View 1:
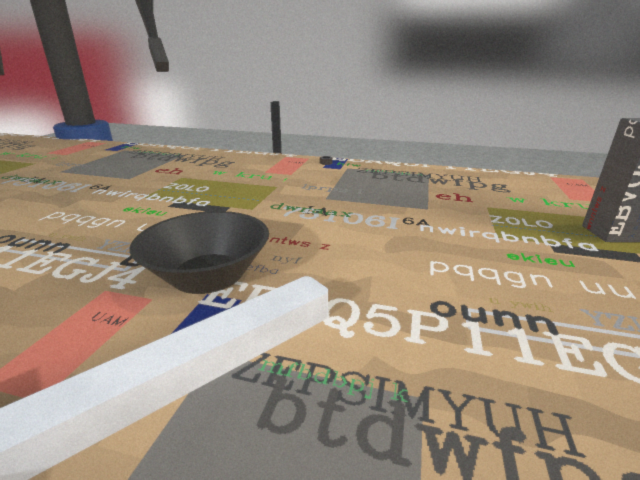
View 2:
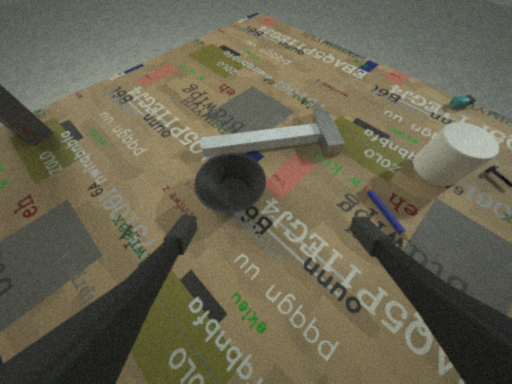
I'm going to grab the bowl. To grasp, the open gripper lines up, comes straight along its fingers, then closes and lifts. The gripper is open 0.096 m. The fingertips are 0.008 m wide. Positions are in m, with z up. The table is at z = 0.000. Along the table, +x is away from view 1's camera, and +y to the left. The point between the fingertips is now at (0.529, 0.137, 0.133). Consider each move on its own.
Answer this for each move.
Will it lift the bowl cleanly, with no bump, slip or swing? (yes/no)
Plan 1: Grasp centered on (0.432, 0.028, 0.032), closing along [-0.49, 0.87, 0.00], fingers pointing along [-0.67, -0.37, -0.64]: no
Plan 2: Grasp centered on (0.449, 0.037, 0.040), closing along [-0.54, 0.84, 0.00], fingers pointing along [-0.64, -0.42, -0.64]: no
